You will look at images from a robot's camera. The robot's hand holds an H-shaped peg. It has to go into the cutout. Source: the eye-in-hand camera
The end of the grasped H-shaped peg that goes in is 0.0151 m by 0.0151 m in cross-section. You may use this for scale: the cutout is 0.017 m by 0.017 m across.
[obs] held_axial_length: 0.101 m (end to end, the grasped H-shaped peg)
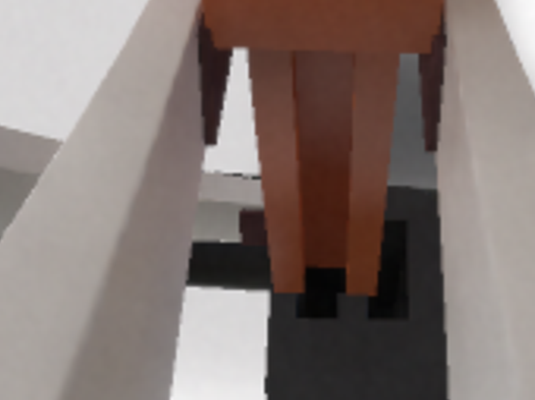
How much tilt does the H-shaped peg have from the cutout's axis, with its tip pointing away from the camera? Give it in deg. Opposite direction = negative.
1
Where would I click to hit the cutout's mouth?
[354, 268]
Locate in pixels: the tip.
[326, 250]
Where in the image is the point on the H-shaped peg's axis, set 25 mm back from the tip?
[326, 175]
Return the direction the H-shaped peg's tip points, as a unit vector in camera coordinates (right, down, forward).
[-0.01, 0.59, 0.80]
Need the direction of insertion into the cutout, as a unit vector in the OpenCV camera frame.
[-0.02, 0.60, 0.80]
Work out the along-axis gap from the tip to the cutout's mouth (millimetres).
5
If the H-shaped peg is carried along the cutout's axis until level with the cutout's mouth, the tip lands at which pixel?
[326, 263]
